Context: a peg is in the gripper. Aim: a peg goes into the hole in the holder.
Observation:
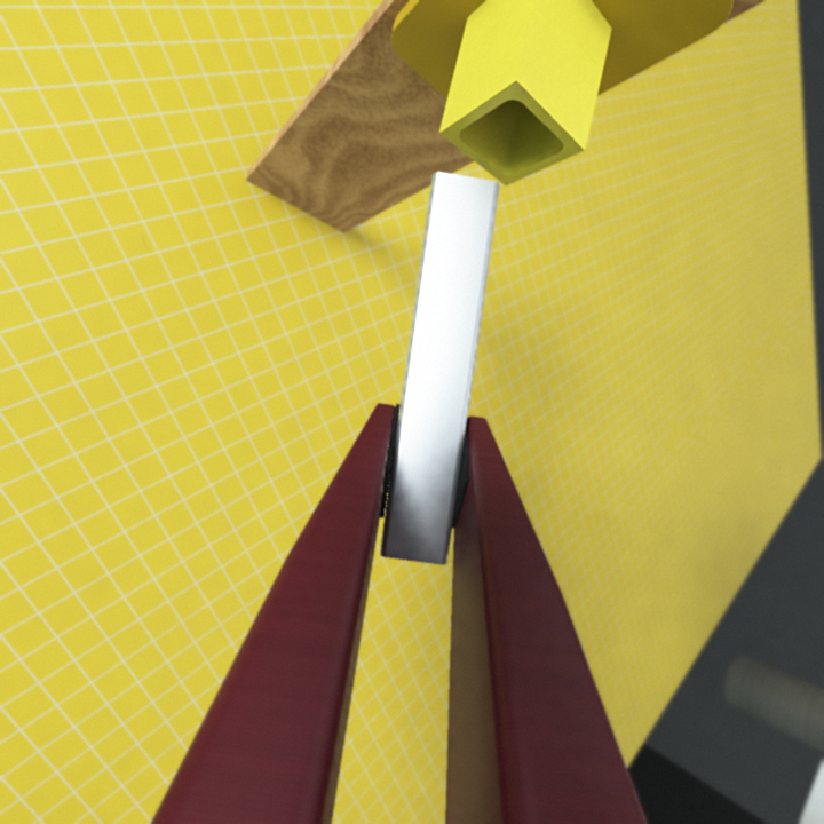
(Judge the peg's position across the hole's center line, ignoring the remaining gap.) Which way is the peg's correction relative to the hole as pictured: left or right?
Right
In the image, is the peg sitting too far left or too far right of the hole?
Left
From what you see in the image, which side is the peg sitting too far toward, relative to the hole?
The left
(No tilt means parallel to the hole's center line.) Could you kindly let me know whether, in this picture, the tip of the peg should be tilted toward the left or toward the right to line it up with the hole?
The tip should be tilted toward the right.
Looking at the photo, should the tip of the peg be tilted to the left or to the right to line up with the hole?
To the right.
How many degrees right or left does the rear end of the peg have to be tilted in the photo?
5° left.
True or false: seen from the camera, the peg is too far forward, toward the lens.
False
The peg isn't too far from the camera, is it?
Yes, it is.
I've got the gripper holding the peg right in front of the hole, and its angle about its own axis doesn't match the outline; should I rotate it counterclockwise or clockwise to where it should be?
Rotate it 34° clockwise.
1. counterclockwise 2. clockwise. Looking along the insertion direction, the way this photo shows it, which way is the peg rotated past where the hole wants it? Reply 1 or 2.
1
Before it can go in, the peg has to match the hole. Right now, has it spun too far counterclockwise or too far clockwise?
counterclockwise
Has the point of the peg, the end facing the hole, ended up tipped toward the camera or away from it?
Toward the camera
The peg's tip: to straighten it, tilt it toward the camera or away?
Away, by 5°.
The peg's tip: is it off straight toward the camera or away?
Toward, by 5°.
